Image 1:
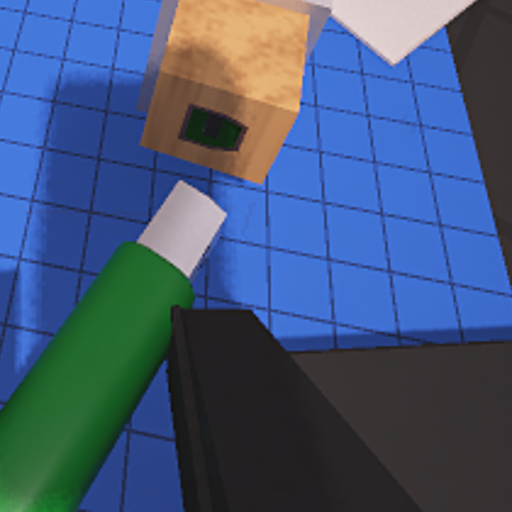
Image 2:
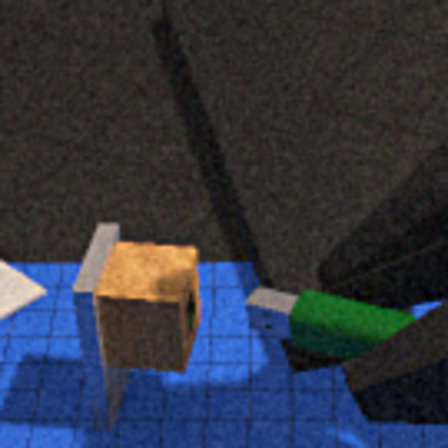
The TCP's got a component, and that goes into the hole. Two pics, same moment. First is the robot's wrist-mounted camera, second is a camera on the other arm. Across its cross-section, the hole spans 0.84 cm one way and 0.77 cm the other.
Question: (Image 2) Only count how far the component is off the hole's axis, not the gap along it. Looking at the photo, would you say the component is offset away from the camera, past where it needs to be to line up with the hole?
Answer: No
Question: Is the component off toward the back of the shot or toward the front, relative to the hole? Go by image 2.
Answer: Toward the front
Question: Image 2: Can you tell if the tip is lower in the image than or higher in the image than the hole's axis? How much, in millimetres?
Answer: Higher, 2.5 mm
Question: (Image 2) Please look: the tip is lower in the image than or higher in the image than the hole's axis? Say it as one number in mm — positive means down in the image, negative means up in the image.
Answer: -2.5
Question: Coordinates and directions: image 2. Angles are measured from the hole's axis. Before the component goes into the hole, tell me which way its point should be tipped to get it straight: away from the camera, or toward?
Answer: Toward
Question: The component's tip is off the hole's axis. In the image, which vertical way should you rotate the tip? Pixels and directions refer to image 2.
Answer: Down
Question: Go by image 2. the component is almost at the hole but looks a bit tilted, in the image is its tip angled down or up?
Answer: its tip is angled up.
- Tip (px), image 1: (200, 209)
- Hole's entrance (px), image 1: (212, 130)
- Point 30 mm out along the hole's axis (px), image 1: (172, 330)
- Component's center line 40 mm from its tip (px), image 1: (14, 495)
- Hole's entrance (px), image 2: (190, 311)
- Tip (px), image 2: (253, 305)
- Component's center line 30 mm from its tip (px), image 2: (371, 335)
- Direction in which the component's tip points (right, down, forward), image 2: [-0.89, -0.28, 0.35]
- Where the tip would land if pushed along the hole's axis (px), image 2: (190, 300)
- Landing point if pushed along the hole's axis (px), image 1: (217, 119)
